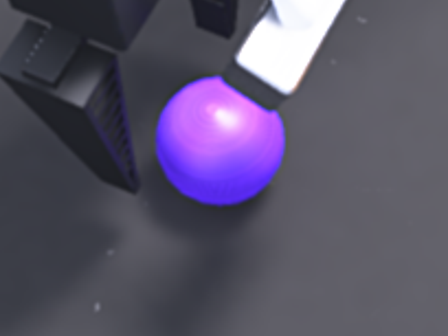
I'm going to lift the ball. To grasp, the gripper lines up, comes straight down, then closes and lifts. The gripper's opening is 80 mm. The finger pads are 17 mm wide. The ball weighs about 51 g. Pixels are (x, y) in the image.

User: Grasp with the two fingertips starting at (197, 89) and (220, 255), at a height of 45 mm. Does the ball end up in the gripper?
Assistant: No.
